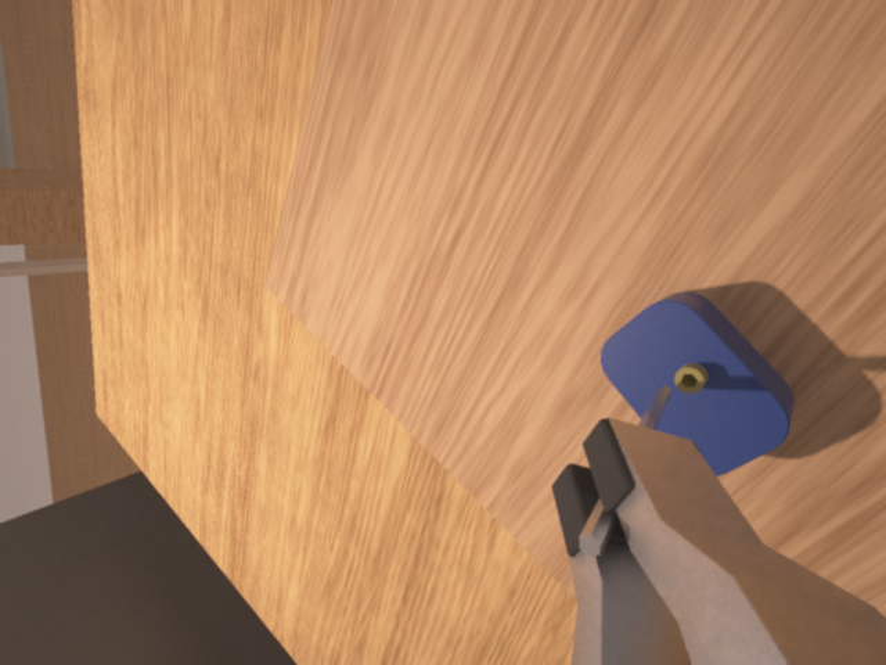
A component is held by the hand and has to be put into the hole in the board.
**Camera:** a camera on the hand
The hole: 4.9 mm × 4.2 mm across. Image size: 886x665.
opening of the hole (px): (689, 380)
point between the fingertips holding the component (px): (620, 465)
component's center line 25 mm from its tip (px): (650, 420)
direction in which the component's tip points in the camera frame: [0.51, -0.21, 0.83]
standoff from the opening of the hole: 4.4 mm
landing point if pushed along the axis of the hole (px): (667, 387)
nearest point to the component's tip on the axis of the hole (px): (685, 384)

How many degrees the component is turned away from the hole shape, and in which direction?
16° counterclockwise

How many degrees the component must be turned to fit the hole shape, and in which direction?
16° clockwise

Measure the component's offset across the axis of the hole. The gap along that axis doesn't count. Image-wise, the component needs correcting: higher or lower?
Higher

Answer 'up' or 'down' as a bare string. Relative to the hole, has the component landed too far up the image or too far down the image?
down

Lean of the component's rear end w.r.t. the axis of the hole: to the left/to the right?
right
